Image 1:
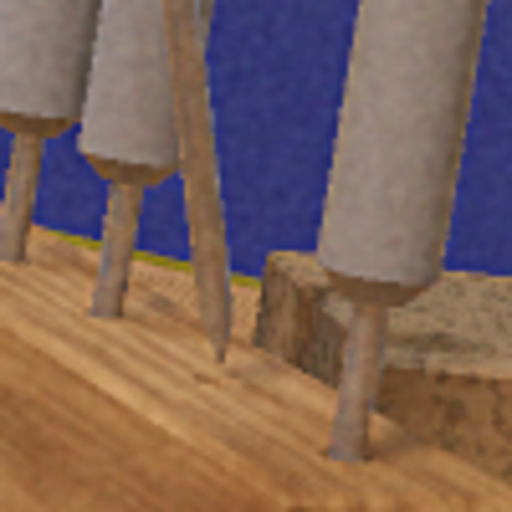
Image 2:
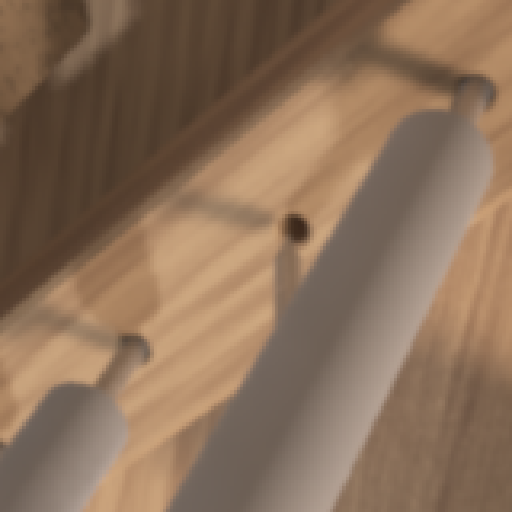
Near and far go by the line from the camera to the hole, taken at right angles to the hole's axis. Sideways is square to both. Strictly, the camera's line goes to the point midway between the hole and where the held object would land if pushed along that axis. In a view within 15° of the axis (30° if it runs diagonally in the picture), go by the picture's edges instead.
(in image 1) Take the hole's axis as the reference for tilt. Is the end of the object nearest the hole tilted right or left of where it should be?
right
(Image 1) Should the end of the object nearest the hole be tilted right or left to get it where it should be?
left
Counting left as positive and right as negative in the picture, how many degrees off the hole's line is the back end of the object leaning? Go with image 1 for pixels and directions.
15°
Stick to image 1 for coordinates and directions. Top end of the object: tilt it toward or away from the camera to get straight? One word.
away
